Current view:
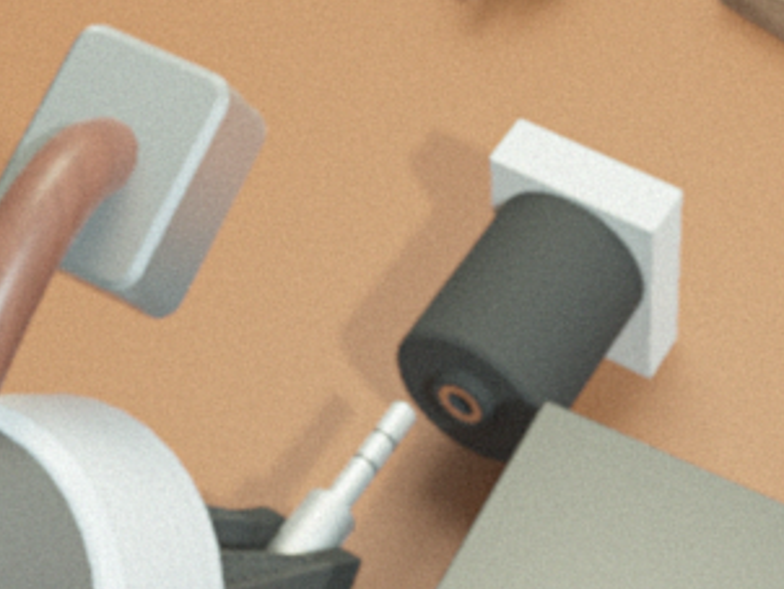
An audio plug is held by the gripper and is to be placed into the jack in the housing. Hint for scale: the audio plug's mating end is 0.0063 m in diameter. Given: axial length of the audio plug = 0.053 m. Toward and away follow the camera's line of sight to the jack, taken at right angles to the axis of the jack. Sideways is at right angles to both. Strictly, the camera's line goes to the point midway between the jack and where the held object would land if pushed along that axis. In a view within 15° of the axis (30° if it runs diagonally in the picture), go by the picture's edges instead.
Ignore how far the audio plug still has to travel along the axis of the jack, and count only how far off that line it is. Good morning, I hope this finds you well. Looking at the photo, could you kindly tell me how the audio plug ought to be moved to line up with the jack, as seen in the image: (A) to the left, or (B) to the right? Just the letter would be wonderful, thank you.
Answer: B
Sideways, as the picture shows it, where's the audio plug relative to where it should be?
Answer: Too far left
